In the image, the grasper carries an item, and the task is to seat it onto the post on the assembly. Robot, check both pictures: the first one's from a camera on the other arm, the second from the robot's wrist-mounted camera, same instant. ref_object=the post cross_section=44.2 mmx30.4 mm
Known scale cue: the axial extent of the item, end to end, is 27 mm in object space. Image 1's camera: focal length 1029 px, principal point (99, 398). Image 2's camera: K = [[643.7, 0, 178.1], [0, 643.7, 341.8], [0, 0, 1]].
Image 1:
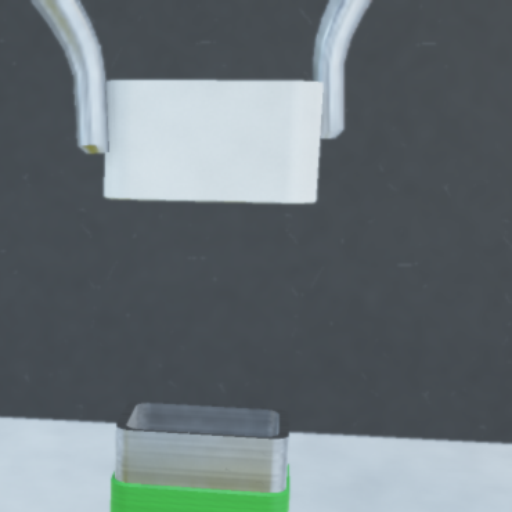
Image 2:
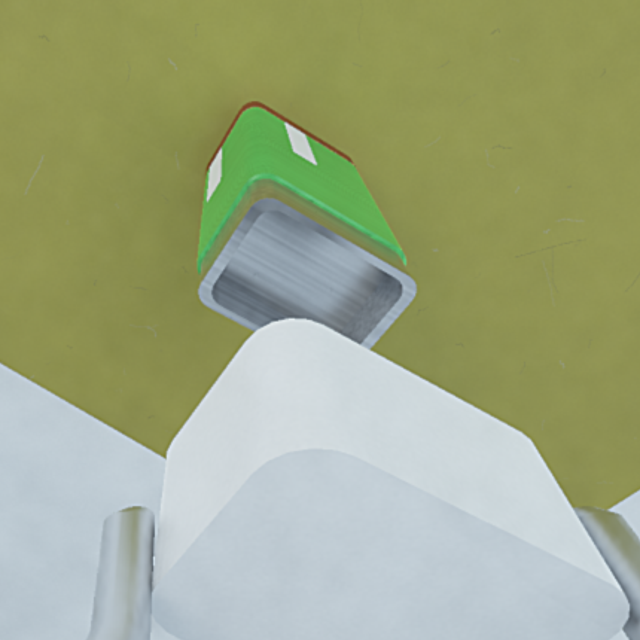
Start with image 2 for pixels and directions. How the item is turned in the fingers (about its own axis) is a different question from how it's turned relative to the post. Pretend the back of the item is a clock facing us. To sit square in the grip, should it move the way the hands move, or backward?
It should move backward, 29°.
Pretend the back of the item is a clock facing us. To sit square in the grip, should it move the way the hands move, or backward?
It should move backward, 29°.
